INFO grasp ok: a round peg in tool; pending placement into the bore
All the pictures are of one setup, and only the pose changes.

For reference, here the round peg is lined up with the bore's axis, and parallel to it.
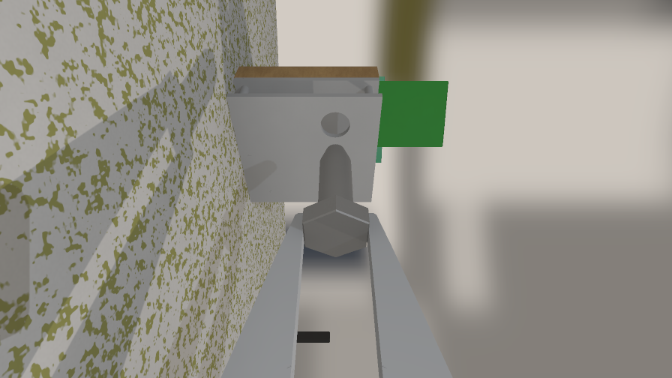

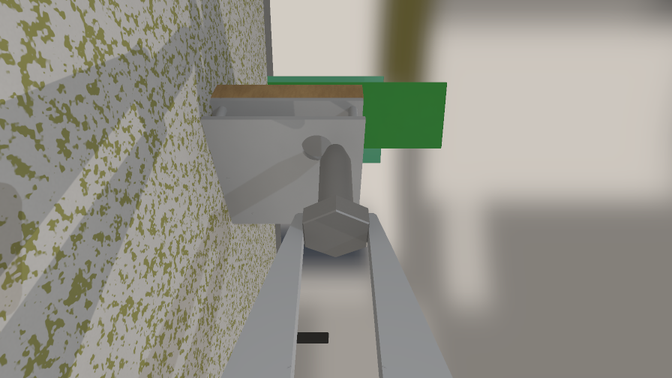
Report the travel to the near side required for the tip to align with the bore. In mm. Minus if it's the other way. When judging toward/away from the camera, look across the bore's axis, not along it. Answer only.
-3.9
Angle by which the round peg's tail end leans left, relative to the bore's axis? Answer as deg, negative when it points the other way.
0
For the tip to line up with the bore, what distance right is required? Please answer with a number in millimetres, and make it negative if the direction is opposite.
-9.6
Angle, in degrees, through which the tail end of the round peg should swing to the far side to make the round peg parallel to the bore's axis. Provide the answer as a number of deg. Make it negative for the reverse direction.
0
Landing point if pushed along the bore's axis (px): [335, 142]
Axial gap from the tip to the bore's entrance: 7.5 mm

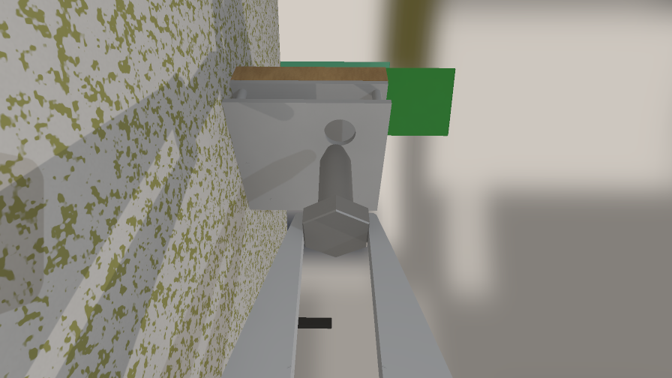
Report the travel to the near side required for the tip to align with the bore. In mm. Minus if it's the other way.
4.8
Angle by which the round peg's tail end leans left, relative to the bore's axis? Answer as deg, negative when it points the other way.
-1
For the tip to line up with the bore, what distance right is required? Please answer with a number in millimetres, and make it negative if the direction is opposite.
2.2
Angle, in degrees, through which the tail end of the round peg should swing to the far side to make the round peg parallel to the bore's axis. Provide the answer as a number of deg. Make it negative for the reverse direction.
2
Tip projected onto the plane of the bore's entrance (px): [335, 140]
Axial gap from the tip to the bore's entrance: 9.4 mm

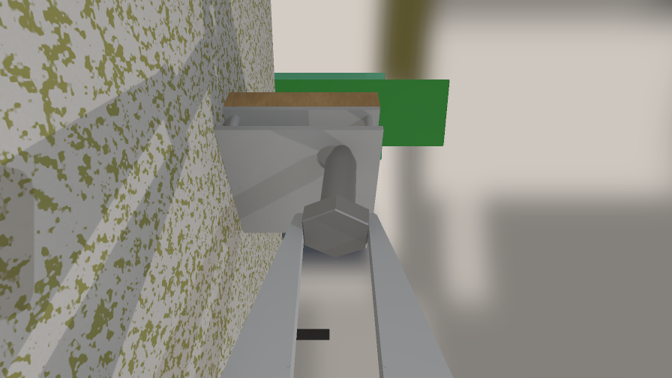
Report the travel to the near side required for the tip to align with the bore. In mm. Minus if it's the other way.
-3.9
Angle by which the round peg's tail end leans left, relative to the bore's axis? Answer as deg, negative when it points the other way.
4
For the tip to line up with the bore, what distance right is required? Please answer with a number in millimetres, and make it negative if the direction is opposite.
-4.8
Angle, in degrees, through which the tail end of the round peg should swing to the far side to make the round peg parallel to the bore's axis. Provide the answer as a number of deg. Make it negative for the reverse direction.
2
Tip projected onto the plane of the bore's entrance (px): [341, 152]
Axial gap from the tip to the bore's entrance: 0.5 mm

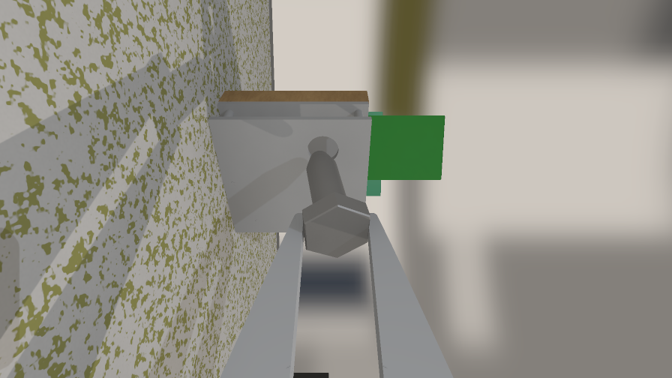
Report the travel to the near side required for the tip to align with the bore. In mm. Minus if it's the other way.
0.6
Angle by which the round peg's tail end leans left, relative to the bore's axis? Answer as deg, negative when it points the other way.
-9
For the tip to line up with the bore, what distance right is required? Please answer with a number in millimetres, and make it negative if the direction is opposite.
1.6
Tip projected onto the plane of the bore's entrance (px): [319, 150]
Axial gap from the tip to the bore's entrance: 7.6 mm

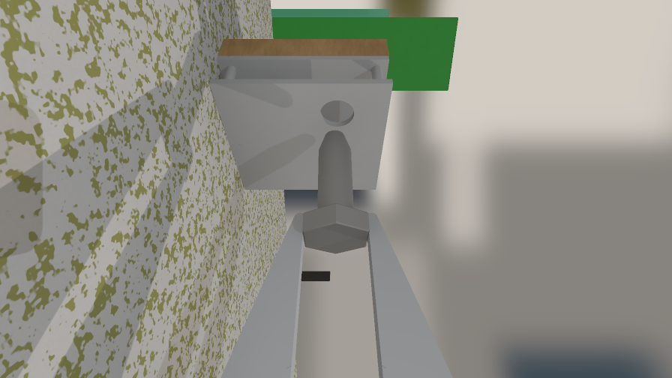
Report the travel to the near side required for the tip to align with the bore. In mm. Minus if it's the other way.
6.6
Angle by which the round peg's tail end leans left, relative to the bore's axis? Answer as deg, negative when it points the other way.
0
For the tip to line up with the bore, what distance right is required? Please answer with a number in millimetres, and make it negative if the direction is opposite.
1.2
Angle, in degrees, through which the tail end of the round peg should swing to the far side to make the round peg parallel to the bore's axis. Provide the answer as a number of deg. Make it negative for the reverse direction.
-4
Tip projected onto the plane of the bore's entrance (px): [334, 124]
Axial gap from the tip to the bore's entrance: 9.1 mm
